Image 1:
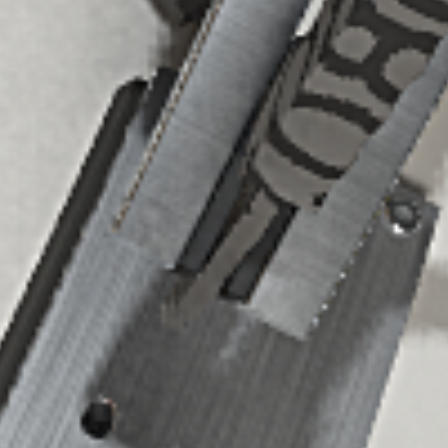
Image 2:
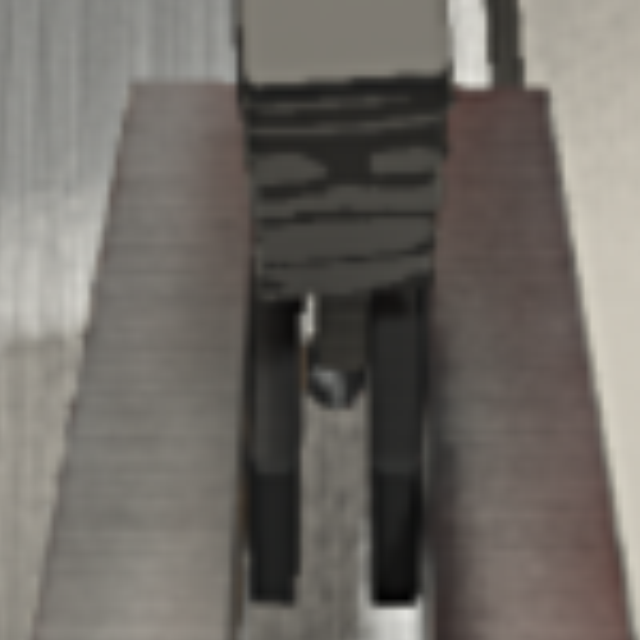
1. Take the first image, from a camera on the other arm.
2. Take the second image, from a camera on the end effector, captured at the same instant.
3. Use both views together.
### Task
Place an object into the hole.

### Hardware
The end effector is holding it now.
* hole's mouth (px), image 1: [99, 418]
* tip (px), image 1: [173, 312]
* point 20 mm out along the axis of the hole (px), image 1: [150, 355]
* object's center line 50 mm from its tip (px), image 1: [366, 42]
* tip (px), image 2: [337, 309]
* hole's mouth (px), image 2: [336, 366]
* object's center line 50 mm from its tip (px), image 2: [337, 57]
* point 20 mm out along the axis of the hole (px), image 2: [337, 258]
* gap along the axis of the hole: 23.6 mm
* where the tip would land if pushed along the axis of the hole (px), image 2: [336, 434]
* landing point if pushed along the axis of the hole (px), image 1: [112, 389]

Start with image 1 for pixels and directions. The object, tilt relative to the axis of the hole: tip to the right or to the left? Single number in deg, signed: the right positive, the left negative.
-3

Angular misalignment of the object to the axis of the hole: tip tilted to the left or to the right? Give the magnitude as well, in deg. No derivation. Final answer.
left, 3°

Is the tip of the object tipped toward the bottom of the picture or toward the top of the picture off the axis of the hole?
down

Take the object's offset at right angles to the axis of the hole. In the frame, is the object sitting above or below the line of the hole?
Above

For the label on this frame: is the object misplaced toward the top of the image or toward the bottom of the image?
Top

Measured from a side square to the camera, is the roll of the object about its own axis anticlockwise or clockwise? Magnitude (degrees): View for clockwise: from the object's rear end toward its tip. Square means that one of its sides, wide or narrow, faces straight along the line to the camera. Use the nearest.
Can't tell exactly from this view: probably between 4° clockwise and 26° anticlockwise. A closer look or another angle would help.

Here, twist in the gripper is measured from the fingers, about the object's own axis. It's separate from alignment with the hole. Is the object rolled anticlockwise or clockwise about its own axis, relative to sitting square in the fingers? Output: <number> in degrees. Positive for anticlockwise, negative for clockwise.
+5
